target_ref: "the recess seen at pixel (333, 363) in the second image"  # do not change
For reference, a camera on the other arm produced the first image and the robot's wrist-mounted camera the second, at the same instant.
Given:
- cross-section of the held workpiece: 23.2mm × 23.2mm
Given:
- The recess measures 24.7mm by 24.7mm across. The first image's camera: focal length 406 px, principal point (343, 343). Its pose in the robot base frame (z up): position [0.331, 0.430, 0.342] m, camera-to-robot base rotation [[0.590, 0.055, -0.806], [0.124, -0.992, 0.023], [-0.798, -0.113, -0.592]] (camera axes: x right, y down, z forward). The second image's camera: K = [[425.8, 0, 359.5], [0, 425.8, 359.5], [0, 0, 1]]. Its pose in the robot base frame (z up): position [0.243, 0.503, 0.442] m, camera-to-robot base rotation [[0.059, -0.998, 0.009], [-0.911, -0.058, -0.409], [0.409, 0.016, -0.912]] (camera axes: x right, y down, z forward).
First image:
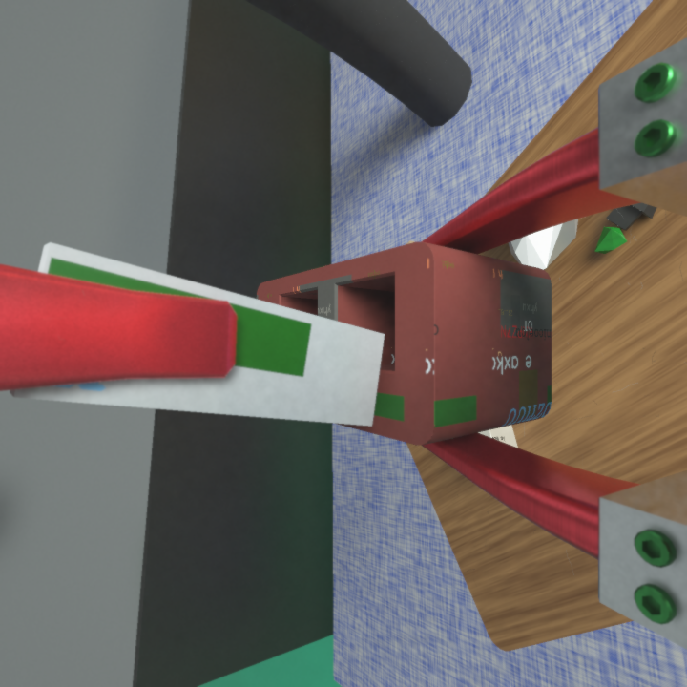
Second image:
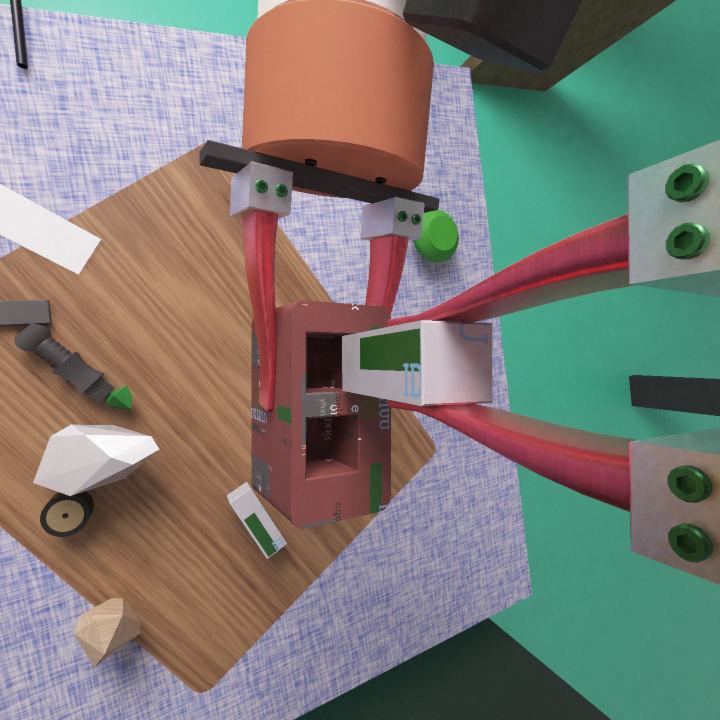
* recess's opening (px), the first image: (361, 324)
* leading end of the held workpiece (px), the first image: (351, 376)
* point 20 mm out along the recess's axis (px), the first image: (300, 322)
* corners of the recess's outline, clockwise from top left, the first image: (335, 285), (392, 274), (392, 371), (335, 366)
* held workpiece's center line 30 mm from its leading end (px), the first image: (251, 359)
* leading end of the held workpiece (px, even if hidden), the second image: (367, 363)
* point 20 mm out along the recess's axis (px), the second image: (357, 363)
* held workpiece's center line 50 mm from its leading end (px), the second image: (422, 363)
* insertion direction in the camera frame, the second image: [-0.51, 0.00, 0.86]
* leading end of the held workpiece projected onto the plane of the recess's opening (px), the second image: (362, 363)
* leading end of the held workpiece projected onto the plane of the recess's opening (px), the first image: (361, 376)
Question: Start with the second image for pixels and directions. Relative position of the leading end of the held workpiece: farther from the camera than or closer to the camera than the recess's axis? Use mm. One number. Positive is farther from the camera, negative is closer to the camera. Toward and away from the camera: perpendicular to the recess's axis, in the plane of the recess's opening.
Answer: +14.4
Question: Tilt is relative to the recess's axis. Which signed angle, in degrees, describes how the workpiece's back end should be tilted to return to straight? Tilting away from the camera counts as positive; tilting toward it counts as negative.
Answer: +10°
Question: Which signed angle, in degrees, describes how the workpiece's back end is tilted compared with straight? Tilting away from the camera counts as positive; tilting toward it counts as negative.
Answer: -10°
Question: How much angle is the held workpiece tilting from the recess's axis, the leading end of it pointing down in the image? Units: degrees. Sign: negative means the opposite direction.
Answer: 0
